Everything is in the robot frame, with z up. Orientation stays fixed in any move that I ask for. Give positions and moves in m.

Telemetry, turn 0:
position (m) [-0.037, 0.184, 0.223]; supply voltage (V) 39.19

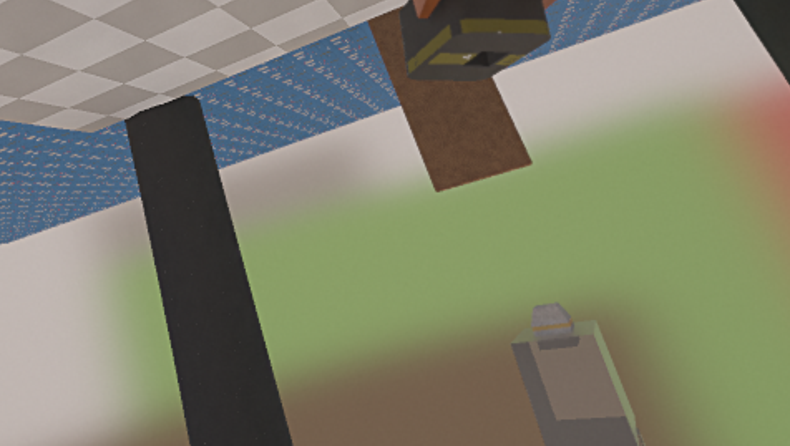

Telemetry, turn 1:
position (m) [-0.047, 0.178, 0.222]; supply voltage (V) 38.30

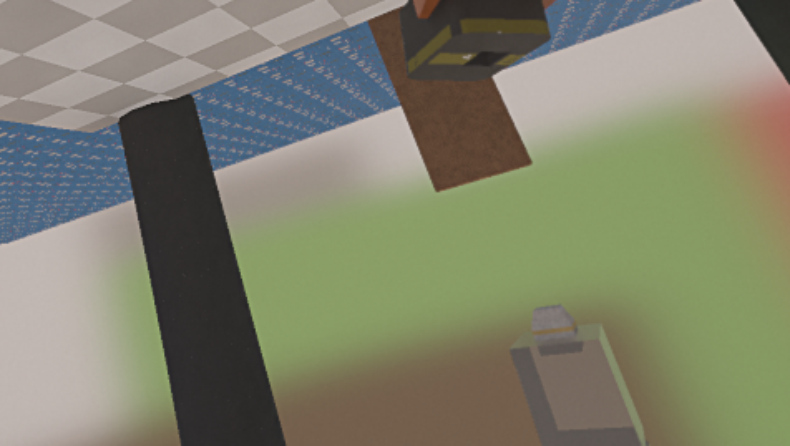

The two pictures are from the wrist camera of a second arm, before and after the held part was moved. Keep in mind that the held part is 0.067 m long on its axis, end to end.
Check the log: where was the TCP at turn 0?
[-0.037, 0.184, 0.223]
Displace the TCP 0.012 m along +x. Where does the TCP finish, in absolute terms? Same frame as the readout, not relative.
[-0.035, 0.178, 0.222]
